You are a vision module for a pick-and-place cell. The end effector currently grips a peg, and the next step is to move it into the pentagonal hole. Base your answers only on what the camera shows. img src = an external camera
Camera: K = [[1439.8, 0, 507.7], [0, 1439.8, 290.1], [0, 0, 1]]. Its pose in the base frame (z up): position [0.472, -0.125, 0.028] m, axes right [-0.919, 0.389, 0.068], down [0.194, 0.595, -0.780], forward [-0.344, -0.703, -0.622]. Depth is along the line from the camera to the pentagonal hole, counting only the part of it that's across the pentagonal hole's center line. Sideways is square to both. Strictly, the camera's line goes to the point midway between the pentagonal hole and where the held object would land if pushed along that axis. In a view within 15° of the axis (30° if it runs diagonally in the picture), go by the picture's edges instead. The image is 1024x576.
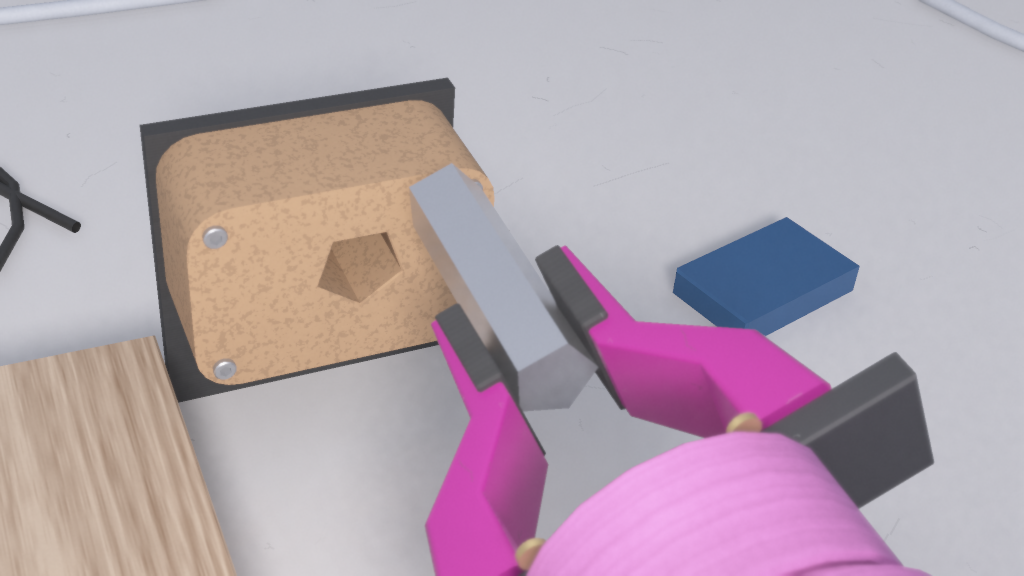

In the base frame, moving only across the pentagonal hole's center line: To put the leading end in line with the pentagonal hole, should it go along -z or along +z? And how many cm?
-z, 1.56 cm

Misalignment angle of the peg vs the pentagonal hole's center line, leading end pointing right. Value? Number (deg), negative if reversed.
0.9

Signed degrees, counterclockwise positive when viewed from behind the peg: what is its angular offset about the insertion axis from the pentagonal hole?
+24.7

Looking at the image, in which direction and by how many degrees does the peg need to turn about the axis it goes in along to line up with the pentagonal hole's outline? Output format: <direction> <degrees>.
clockwise 24.7

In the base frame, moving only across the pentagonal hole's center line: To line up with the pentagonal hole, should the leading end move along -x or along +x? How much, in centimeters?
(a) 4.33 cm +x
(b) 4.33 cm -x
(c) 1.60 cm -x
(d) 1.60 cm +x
d

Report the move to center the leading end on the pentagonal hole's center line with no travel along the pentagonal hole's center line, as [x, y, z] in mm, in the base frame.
[16.0, 0.0, -15.6]

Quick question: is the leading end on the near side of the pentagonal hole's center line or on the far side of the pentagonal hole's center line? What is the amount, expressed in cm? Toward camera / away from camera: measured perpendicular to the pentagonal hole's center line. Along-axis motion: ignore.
near side, 0.72 cm

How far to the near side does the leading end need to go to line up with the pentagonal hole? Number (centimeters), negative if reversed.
-0.72

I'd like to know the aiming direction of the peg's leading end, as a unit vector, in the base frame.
[-0.02, -1.00, 0.00]

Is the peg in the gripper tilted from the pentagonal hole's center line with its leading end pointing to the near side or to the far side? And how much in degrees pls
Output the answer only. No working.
far side, 0.4°

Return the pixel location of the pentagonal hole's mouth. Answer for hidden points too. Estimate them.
(360, 268)

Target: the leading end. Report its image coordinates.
(442, 198)

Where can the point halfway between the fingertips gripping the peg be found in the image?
(518, 322)

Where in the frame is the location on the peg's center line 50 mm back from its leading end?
(540, 357)

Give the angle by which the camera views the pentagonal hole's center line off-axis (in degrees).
41.5°

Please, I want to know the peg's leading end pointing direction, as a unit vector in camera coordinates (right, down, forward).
[-0.37, -0.60, 0.71]

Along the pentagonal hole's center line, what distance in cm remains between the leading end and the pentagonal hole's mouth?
0.26 cm

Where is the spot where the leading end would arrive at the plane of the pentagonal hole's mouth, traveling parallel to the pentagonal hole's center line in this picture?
(437, 190)
